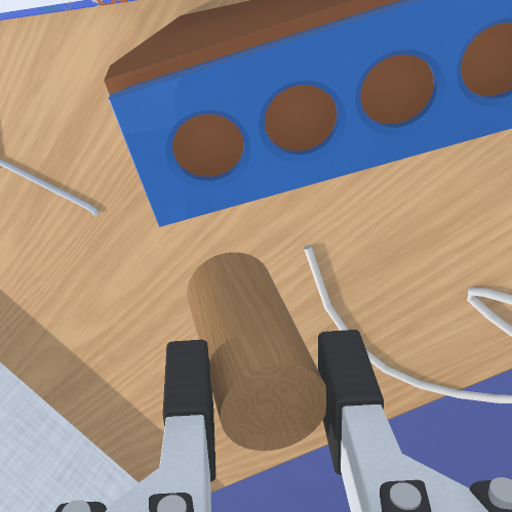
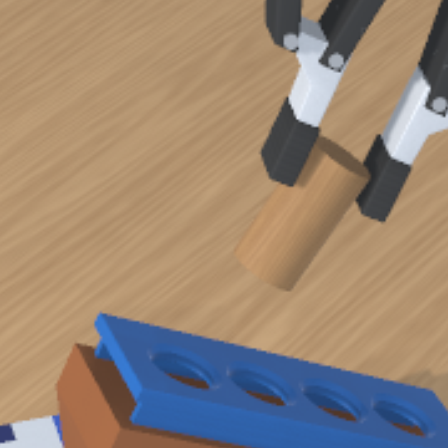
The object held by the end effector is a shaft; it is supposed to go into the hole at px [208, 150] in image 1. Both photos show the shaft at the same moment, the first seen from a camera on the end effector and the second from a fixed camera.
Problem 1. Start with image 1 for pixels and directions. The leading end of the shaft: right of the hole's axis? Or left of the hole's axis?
Right
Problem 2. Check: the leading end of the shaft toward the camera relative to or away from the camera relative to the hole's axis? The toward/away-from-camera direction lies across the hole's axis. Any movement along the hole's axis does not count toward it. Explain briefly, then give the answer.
Image 1: tip at (229, 289), hole at (208, 150)
Image 2: tip at (263, 268), hole at (185, 366)
Let g be the gap along the axis, d the offset away from image 1's camera, and s the offset to the right in image 1
s ≈ 3.3 mm
In image 1 it looks 36.8 mm out along the axis: 0.39 g + 0.92 d - 0.02 s = 36.8
In image 2 it looks 39.3 mm out along the axis: 0.92 g - 0.38 d + 0.12 s = 39.3
Solving: g = 50.1 mm, d = 18.8 mm
Answer: Away
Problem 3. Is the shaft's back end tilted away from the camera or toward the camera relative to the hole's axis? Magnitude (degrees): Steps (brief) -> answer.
Tip at (229, 289)
30 mm back along its center line: (257, 362)
If it were straight, that would be at (235, 366)
The difference has a component of 2.1 px toward the camera
At about 3.46 px/mm, that's 2.1 / 3.46 = 0.6 mm
Its back end leans asin(0.6 / 30) = 1° that way, so its tip points away from the camera
Answer: 1° toward
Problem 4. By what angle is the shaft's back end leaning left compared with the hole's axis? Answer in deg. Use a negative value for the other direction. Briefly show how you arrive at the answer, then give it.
Tip at (229, 289)
30 mm back along its center line: (257, 362)
If it were straight, that would be at (235, 366)
The difference has a component of 21.6 px right
At about 4.49 px/mm, that's 21.6 / 4.49 = 4.8 mm
Its back end leans asin(4.8 / 30) = 9° that way, so its tip points left
Answer: -9
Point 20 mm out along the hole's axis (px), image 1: (209, 177)
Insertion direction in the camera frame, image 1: [0.01, -0.47, 0.89]
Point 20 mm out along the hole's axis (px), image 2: (209, 317)
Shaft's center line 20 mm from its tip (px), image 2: (297, 219)
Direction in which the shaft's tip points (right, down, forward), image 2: [-0.58, 0.74, 0.34]
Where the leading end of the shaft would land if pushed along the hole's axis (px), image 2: (201, 396)
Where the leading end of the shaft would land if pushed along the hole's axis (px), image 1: (222, 202)
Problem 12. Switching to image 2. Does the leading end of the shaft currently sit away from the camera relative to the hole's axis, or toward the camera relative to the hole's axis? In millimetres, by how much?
16.9 mm toward
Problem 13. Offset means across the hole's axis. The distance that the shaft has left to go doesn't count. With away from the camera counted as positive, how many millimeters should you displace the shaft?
16.9 mm
